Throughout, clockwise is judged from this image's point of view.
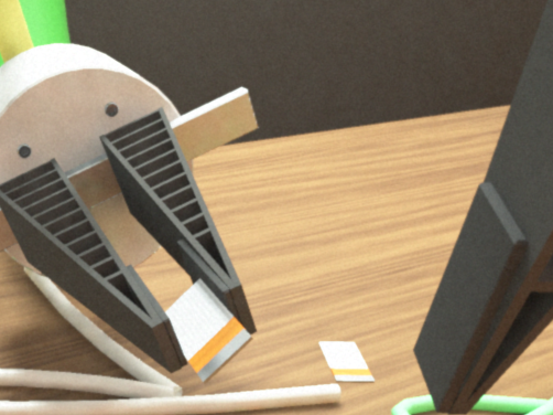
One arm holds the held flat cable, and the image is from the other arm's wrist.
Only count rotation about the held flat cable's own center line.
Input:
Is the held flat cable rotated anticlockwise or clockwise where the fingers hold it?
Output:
anticlockwise
